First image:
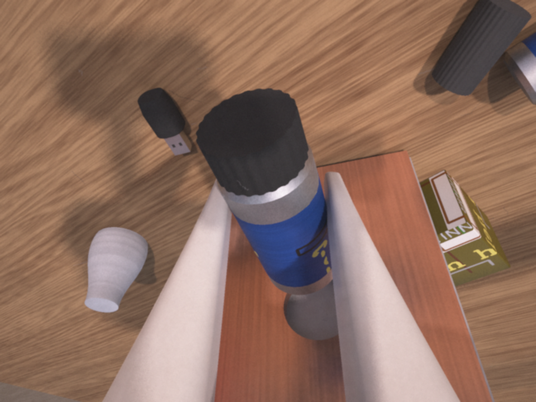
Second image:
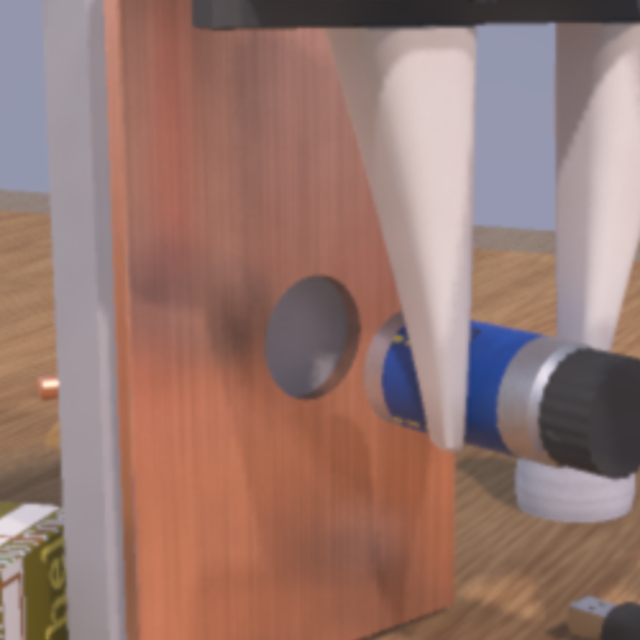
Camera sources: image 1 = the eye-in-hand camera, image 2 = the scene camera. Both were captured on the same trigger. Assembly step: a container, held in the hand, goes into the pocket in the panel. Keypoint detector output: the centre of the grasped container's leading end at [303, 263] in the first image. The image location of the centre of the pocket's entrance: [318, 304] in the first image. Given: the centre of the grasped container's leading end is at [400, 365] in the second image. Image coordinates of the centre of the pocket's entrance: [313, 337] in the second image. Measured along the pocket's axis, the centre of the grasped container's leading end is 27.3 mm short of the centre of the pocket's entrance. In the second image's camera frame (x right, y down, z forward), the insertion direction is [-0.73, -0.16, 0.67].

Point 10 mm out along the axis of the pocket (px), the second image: [344, 345]
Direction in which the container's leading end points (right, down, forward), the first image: [0.28, 0.63, 0.72]
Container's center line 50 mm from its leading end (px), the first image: [259, 156]

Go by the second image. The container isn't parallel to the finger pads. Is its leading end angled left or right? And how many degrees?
Left, 16°
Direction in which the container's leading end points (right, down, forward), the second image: [-0.73, -0.15, 0.67]
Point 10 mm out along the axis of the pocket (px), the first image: [313, 291]

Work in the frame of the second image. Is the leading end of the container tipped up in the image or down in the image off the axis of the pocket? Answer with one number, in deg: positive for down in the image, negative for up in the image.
0
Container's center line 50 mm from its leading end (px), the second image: [582, 408]
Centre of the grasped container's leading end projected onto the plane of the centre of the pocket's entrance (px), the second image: [313, 344]
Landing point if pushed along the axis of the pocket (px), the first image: [318, 300]

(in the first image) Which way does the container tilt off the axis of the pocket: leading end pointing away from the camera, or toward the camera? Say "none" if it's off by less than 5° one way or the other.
none
